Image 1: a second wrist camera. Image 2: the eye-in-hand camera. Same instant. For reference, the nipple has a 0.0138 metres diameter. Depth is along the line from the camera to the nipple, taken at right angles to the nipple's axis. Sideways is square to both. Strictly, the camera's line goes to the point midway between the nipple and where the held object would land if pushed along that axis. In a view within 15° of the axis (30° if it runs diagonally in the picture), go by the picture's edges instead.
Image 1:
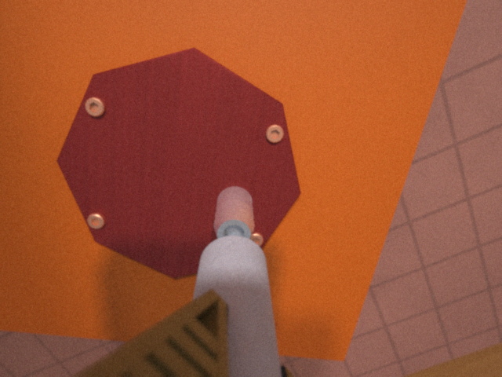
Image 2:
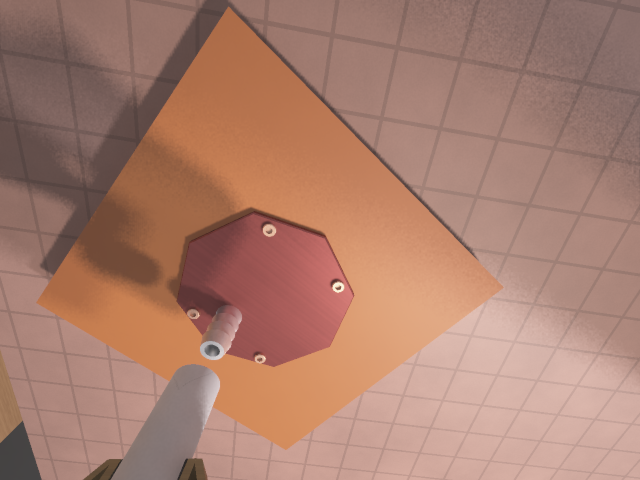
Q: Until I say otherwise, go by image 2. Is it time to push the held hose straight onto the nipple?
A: Yes. It's lined up and straight, so slide it straight on.
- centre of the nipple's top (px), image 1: (233, 234)
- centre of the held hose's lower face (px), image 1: (233, 264)
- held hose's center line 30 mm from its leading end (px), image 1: (230, 353)
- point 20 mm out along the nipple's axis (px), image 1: (232, 271)
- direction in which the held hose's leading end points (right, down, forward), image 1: [-0.03, -0.37, 0.93]
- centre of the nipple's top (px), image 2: (212, 350)
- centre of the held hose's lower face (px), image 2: (197, 381)
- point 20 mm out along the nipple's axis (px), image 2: (193, 388)
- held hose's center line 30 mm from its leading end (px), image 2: (155, 465)
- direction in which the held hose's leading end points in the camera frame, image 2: [0.01, -0.37, 0.93]
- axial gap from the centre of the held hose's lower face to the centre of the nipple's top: 16.6 mm
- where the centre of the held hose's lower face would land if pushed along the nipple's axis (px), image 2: (212, 350)
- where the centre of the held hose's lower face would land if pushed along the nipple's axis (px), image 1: (233, 234)
